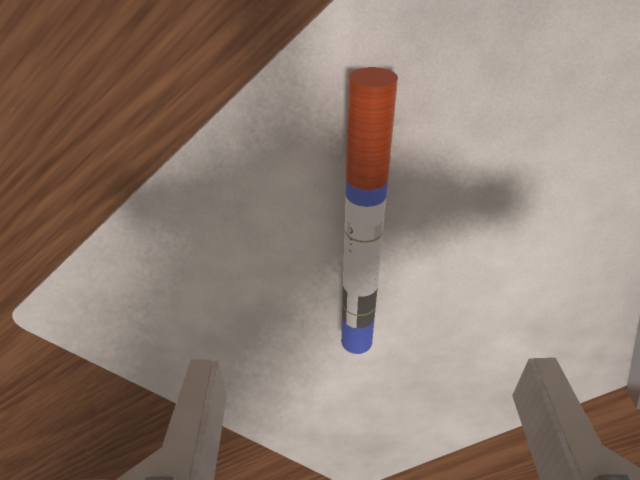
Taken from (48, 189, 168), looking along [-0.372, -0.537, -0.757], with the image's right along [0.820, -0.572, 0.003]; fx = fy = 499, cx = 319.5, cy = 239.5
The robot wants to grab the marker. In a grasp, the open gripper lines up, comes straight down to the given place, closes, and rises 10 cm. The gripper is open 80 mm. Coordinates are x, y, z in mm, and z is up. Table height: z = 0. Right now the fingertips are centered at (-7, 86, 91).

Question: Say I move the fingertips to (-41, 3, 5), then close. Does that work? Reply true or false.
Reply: true

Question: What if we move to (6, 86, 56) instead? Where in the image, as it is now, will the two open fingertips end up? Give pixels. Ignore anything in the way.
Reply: (271, 269) and (527, 268)

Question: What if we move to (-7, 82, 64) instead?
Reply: (243, 311) and (498, 310)

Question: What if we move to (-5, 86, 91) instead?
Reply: (228, 376) and (526, 374)

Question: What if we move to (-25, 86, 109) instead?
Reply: (159, 465) and (473, 463)
